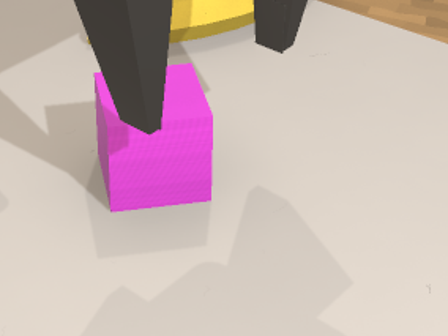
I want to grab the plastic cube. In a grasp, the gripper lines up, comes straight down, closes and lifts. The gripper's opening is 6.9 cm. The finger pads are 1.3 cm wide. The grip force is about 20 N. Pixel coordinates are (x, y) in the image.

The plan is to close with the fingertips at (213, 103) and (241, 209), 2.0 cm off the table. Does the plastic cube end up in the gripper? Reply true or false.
false
